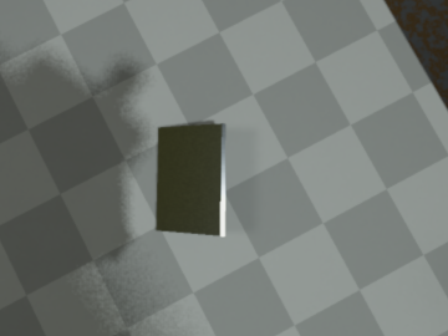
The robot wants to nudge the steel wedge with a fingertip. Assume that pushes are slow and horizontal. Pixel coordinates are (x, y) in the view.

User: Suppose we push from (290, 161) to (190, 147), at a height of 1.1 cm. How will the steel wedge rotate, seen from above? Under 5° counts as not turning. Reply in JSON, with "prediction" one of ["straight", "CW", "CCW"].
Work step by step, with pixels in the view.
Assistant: In the view, it goes mostly left.
The center of mass is at (197, 179).
The push's line passes above the center of mass.
Pushing left, above the center of mass, turns it counterclockwise.
Answer: {"prediction": "CCW"}
